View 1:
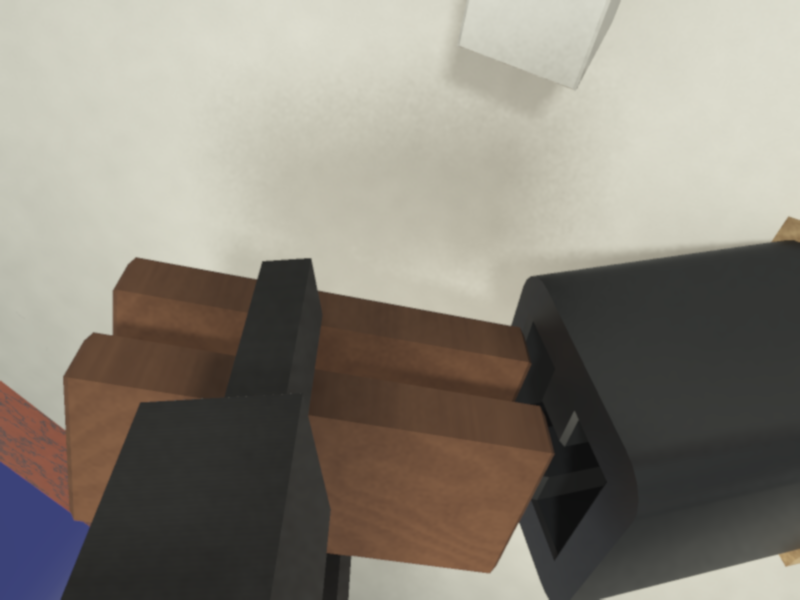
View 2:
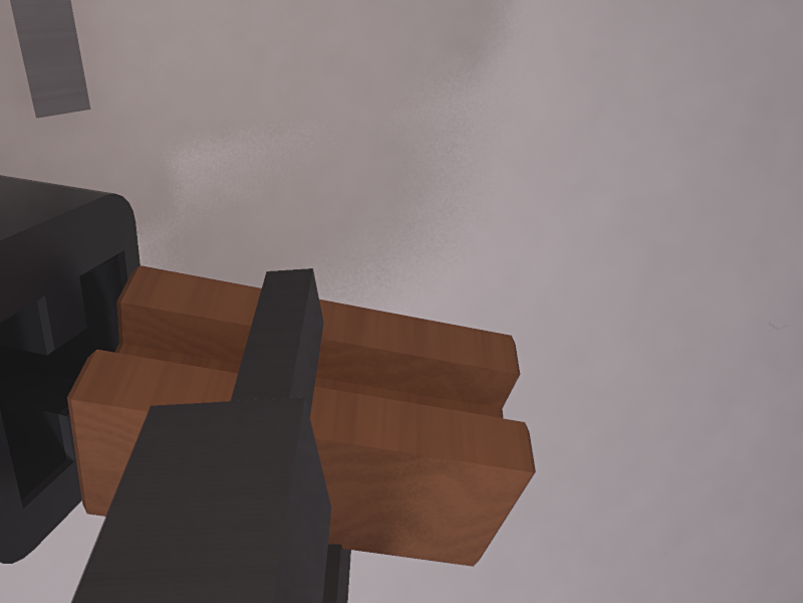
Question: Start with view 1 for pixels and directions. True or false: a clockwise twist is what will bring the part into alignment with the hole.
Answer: True
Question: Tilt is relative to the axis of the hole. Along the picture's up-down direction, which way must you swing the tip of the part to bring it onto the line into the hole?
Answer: Upward
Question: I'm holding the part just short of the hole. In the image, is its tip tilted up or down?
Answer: Down
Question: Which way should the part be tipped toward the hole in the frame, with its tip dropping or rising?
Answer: rising
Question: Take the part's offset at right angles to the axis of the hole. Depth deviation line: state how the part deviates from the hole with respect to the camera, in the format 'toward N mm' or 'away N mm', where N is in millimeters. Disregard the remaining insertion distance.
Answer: toward 1.6 mm
